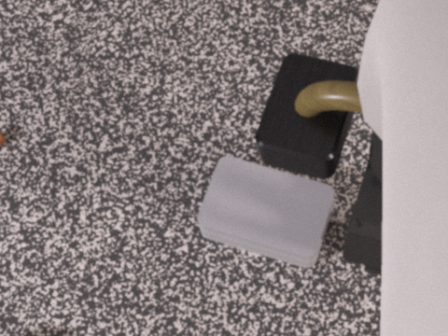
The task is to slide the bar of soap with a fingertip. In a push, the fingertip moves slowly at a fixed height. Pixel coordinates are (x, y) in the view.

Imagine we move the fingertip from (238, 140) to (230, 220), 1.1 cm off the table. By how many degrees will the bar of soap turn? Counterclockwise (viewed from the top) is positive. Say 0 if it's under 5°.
41
